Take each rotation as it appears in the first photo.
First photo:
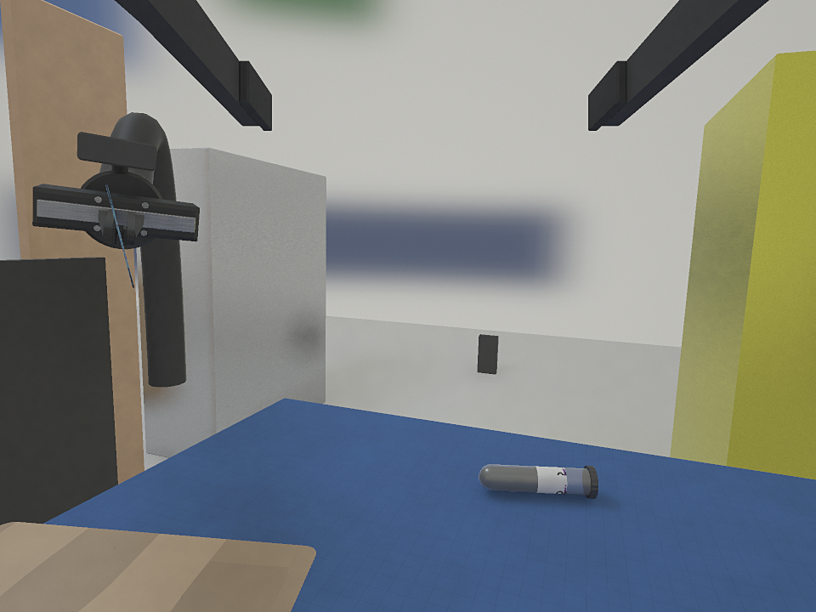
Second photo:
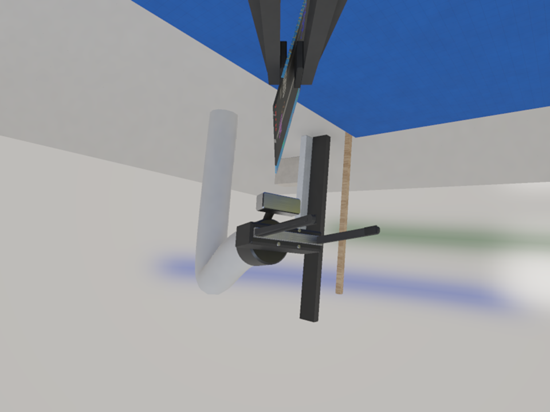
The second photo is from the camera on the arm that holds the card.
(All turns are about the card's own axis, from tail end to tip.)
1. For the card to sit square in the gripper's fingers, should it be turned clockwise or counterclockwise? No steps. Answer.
clockwise
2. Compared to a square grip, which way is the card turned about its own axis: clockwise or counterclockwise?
counterclockwise
